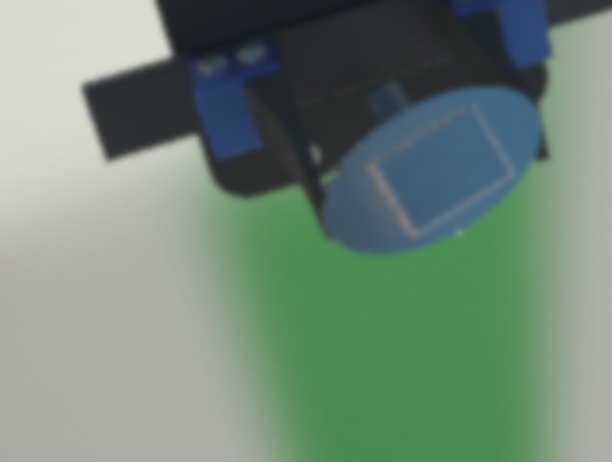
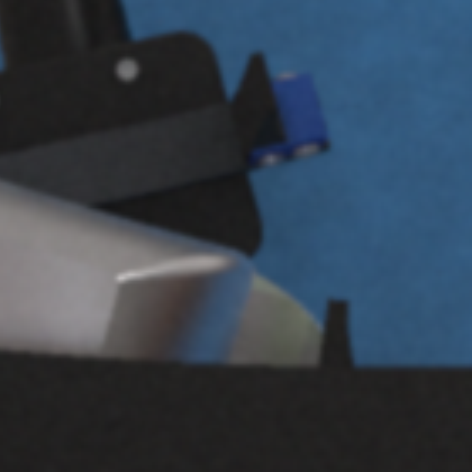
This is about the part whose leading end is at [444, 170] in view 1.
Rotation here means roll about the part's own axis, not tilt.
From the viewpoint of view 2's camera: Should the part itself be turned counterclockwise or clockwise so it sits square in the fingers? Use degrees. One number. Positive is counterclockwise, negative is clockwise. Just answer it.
14
